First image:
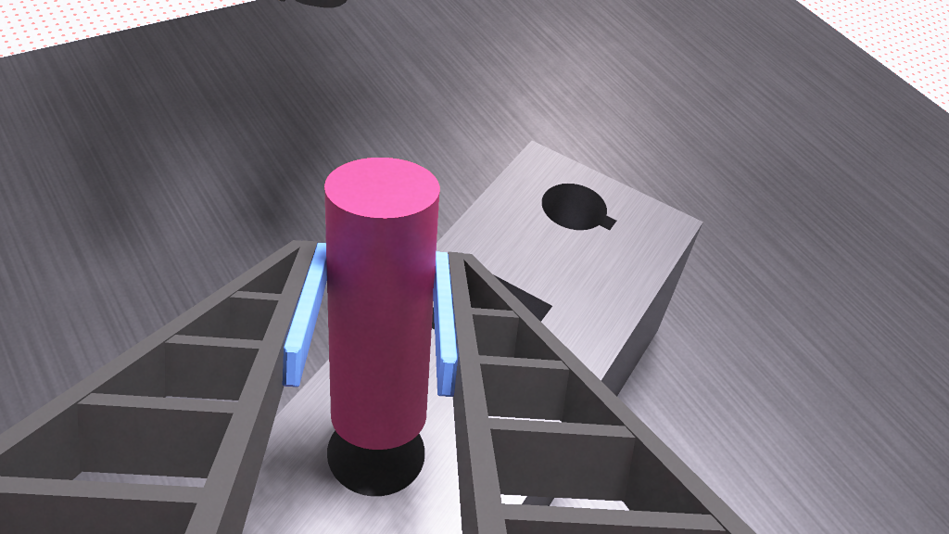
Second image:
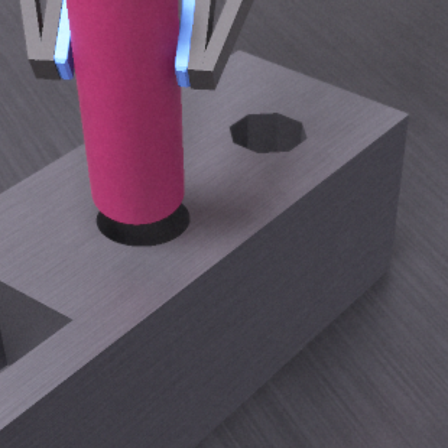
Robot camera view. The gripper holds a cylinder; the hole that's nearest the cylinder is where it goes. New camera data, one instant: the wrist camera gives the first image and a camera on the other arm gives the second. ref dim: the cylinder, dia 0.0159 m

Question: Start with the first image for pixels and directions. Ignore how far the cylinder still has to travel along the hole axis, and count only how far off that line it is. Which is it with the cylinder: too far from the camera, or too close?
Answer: Too far from the camera, 2.7 mm.
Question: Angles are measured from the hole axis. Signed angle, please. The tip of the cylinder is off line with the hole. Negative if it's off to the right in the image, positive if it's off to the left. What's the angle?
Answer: -2°
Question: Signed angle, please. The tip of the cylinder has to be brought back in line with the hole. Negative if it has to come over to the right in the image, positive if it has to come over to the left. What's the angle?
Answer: 2°
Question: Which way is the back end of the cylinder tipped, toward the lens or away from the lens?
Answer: Away from the lens
